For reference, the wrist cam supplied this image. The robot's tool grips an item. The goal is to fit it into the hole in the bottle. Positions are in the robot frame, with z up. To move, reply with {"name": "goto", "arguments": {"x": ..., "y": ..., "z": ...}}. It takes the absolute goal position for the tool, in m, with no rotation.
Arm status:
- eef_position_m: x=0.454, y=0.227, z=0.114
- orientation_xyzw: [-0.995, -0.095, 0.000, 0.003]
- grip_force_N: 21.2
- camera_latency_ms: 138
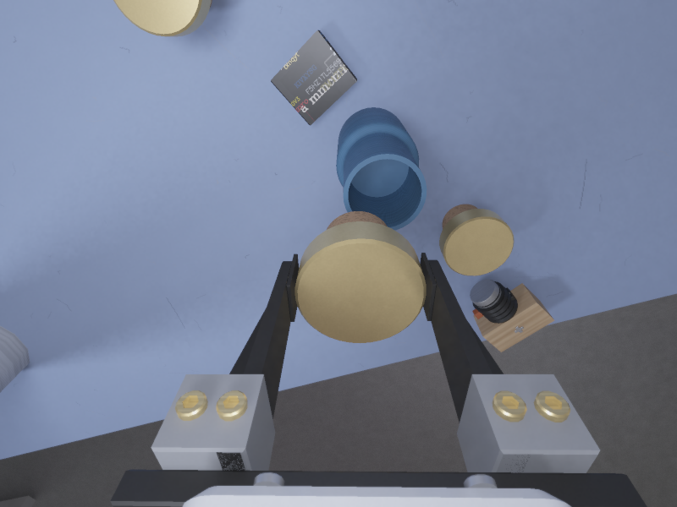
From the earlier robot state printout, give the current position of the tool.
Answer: x=0.454, y=0.227, z=0.114
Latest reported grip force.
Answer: 21.2 N
